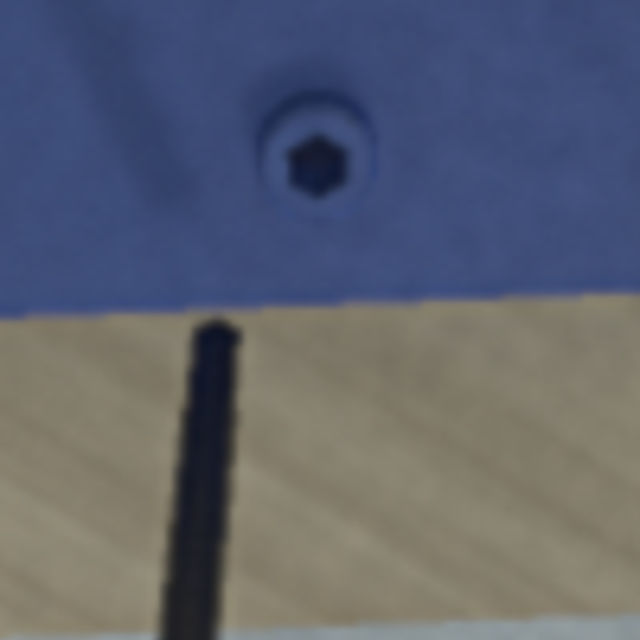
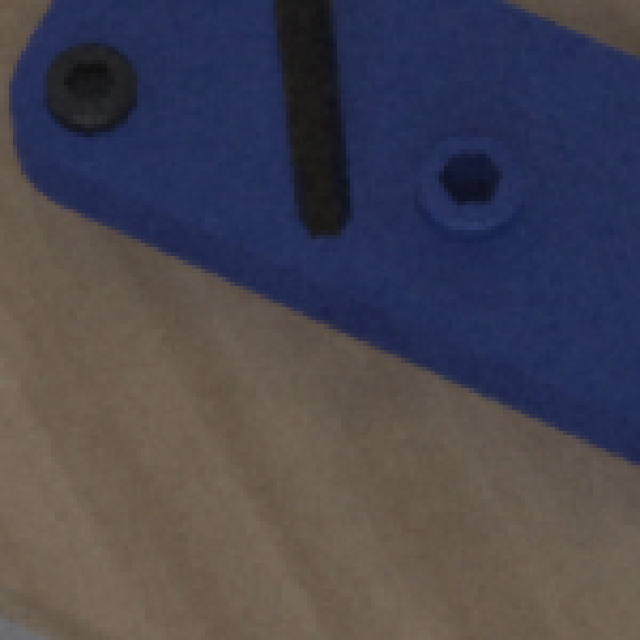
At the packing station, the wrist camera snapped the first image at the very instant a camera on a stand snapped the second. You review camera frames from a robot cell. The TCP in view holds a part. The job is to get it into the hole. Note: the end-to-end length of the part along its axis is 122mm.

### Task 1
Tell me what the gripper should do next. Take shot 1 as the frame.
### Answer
Tilt the part's back end 3° right, pivoting on its tip. Roll it 3° counterclockwise, as seen from its back end. Move the part 0.0065 m right and 0.0083 m towards the camera. Then push it straight in.
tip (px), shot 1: [216, 340]
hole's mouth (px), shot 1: [317, 166]
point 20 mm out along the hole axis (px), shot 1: [329, 314]
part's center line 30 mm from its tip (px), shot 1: [193, 586]
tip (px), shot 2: [324, 217]
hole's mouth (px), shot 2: [470, 177]
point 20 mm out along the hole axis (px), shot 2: [480, 28]
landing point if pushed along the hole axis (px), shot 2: [324, 247]
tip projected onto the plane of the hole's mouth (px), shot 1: [215, 309]
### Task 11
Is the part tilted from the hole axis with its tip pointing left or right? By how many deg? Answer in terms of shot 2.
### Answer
right, 3°
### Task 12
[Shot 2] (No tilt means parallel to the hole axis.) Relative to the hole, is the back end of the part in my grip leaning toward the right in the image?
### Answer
No
